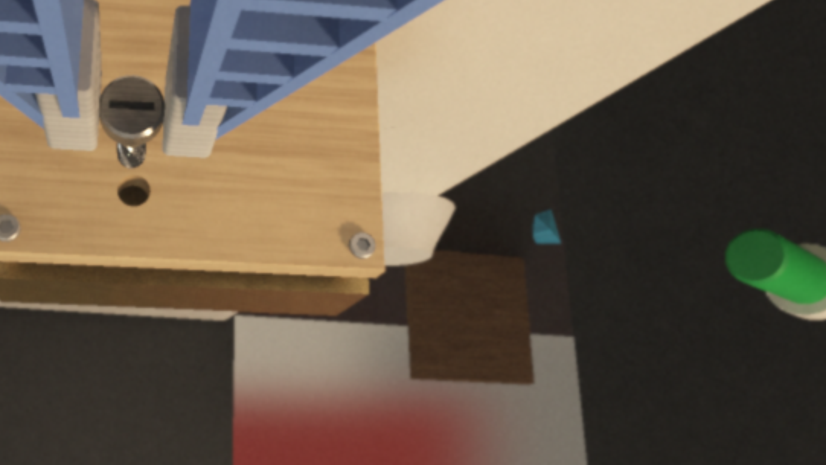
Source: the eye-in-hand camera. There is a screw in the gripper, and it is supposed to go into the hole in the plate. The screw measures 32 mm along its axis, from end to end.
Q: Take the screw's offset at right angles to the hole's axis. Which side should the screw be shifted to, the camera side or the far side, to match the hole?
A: The camera side, 2.4 mm.
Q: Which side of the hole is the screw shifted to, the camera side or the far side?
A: The far side, 2.4 mm.
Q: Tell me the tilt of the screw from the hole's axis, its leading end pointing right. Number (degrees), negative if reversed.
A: 1
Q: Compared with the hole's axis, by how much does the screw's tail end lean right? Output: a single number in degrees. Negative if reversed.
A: -1
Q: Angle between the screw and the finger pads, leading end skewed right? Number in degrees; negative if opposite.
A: 1
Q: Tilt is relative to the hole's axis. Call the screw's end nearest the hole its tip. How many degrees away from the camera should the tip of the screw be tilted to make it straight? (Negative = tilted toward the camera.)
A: -5°
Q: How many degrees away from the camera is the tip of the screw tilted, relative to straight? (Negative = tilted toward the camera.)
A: 5°
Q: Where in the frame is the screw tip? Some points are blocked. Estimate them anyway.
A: [131, 155]
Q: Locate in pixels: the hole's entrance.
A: [133, 190]
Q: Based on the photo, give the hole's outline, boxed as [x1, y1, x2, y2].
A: [117, 174, 150, 206]
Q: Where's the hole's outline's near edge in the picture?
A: [132, 206]
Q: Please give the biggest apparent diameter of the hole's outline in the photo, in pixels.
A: 33 px
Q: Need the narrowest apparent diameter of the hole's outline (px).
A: 31 px
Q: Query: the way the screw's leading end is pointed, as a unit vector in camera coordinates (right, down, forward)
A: [-0.11, 0.20, 0.97]
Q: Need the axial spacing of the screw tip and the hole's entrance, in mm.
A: 16.2 mm
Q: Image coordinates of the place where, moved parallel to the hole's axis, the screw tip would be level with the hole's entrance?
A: [130, 180]
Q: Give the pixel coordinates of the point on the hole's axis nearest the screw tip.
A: [135, 166]
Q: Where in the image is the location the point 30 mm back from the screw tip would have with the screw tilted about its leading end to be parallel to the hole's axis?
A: [135, 95]
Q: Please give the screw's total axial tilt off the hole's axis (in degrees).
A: 5°
